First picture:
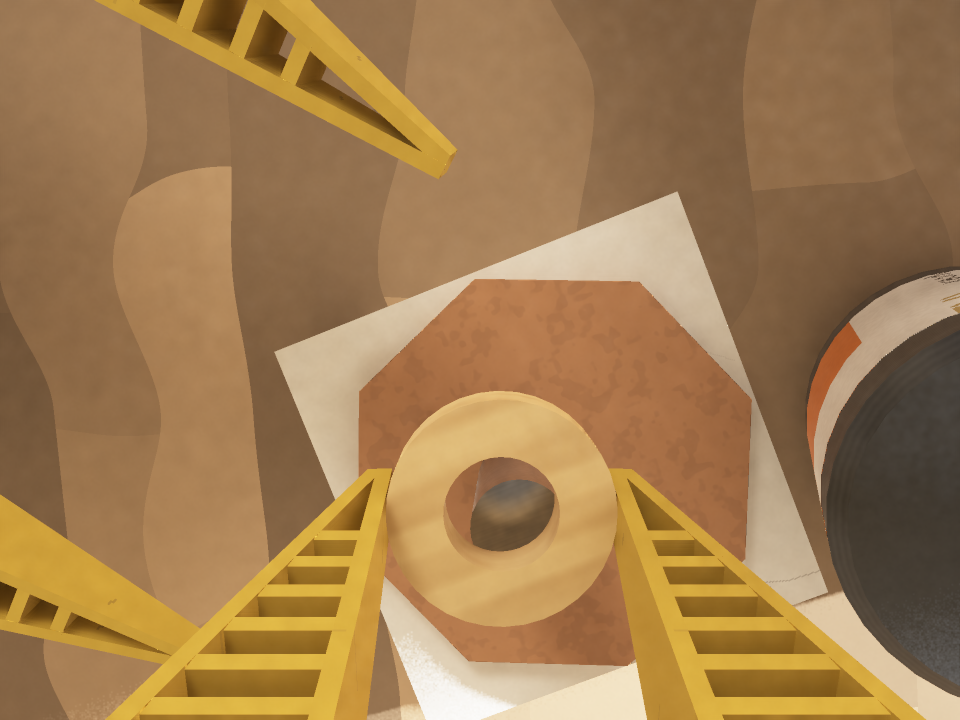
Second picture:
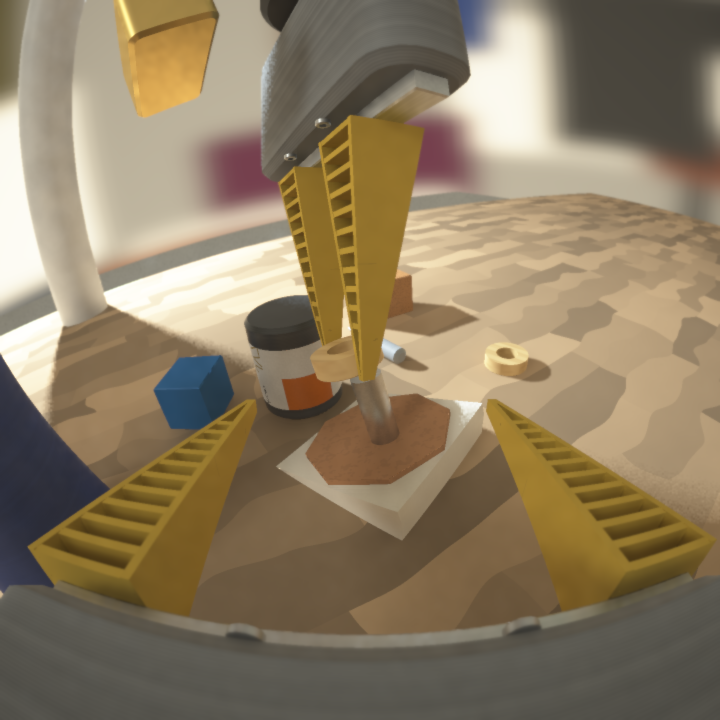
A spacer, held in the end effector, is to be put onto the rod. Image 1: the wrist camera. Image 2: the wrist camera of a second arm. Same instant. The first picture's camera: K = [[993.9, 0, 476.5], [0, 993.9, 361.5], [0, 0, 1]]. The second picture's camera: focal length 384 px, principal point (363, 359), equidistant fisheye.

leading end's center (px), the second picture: (350, 365)
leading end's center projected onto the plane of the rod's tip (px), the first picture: (500, 485)
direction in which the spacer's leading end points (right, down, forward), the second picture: [0.29, 0.90, 0.32]
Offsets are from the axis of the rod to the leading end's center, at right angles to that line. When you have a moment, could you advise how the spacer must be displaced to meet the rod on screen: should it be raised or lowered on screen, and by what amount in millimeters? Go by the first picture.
Lowered, 5 mm
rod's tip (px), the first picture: (519, 528)
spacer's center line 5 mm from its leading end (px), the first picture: (501, 508)
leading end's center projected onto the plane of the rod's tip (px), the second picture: (356, 383)
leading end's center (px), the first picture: (500, 498)
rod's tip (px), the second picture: (365, 375)
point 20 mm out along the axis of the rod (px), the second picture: (349, 326)
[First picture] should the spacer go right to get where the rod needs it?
yes
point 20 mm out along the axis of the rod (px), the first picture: (520, 577)
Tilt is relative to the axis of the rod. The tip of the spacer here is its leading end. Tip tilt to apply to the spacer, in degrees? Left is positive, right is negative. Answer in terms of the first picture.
-2°
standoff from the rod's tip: 7 mm
